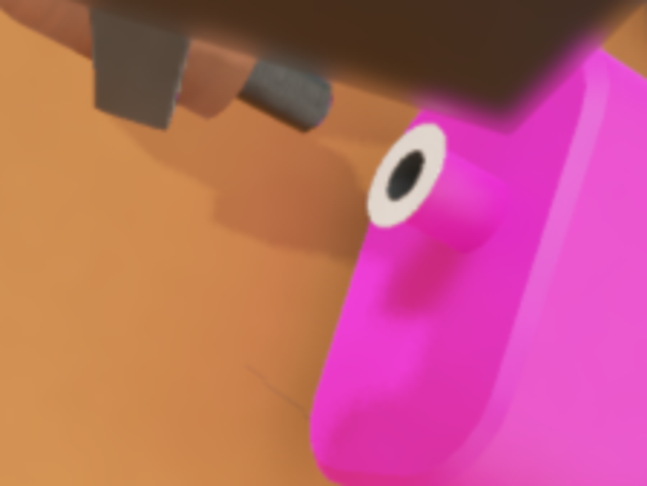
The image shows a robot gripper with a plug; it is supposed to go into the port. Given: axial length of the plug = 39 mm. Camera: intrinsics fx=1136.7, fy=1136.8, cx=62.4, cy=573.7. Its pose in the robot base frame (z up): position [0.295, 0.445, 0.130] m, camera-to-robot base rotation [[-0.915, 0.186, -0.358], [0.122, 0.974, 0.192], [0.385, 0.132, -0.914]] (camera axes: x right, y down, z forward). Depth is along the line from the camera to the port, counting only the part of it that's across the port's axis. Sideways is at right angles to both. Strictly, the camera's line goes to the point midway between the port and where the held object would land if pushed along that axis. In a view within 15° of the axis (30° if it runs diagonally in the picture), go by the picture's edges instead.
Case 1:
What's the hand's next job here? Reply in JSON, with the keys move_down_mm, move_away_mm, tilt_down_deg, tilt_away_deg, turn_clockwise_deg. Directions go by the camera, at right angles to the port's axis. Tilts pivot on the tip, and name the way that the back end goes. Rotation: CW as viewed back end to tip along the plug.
{"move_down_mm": 1.6, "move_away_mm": 3.0, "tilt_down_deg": 0, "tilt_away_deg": 0, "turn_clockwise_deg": 0}

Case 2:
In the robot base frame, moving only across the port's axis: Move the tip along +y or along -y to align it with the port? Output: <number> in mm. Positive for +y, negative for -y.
0

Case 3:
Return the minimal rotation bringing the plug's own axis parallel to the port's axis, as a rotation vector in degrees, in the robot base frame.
[0, 0, -1]

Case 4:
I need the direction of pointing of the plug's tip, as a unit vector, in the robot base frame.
[-0.90, 0.44, 0.00]

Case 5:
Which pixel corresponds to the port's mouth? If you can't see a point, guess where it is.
(405, 176)

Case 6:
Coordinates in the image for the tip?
(320, 110)

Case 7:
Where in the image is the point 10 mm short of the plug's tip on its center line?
(239, 65)

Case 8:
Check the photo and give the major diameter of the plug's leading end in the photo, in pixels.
42

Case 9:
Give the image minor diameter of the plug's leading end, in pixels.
17

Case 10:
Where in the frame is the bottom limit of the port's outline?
(390, 201)

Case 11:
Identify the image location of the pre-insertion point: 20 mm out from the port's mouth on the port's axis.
(256, 94)

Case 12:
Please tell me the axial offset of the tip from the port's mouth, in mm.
14

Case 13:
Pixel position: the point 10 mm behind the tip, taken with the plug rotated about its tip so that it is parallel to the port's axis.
(239, 65)

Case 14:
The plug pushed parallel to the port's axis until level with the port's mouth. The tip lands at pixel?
(426, 169)
